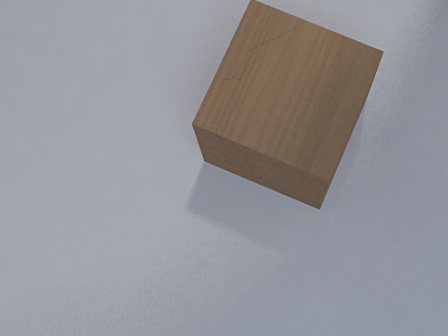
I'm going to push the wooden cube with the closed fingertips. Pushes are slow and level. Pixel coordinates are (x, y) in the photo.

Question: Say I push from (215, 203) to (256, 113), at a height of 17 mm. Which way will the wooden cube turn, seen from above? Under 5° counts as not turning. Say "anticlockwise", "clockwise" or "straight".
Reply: clockwise
